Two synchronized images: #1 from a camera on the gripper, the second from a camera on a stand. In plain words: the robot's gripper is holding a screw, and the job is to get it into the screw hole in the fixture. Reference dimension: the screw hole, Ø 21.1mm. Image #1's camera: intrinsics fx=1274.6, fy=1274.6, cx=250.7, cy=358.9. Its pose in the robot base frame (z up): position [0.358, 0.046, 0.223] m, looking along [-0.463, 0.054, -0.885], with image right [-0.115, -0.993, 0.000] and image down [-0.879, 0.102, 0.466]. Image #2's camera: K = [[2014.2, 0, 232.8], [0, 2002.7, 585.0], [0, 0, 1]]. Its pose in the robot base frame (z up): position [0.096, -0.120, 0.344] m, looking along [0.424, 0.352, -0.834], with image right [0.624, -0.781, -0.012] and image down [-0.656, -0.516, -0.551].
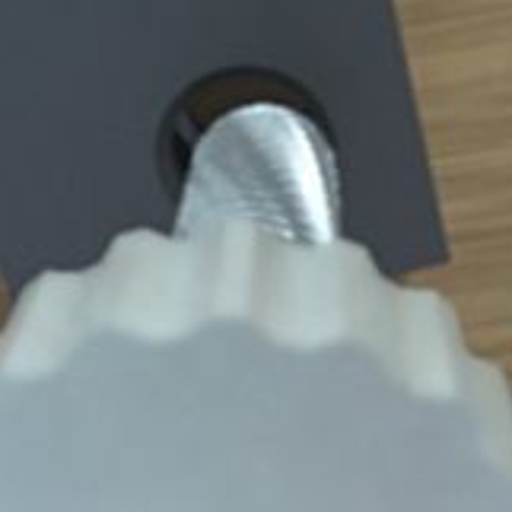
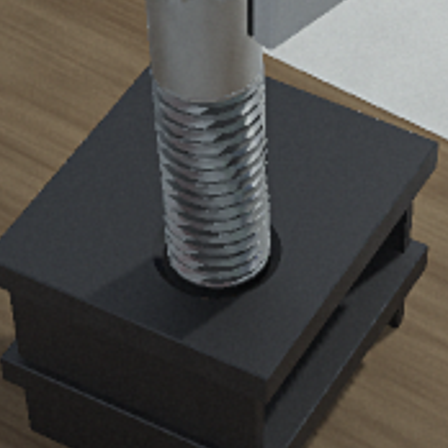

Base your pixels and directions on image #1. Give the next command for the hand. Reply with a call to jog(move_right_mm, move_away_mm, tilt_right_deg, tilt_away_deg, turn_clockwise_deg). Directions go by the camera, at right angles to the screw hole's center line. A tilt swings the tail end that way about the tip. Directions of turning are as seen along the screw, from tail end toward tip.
jog(-2.4, -1.7, 2, 0, 0)
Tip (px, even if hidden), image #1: (263, 173)
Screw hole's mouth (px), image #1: (245, 155)
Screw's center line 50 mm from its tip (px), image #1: (247, 338)
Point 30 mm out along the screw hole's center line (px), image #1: (245, 239)
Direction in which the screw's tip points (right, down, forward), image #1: [0.04, -0.46, 0.88]
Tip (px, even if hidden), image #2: (219, 253)
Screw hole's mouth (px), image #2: (216, 250)
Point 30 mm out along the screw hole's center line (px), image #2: (213, 136)
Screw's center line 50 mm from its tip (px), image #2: (205, 46)
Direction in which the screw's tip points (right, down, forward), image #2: [0.04, 0.58, 0.82]
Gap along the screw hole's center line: 2.3 mm
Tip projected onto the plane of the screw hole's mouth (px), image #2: (219, 261)
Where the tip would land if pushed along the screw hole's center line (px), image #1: (263, 167)
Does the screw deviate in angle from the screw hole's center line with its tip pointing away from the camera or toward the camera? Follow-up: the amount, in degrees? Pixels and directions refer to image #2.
Toward, 2°
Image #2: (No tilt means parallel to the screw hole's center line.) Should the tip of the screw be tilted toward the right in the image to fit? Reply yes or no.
no
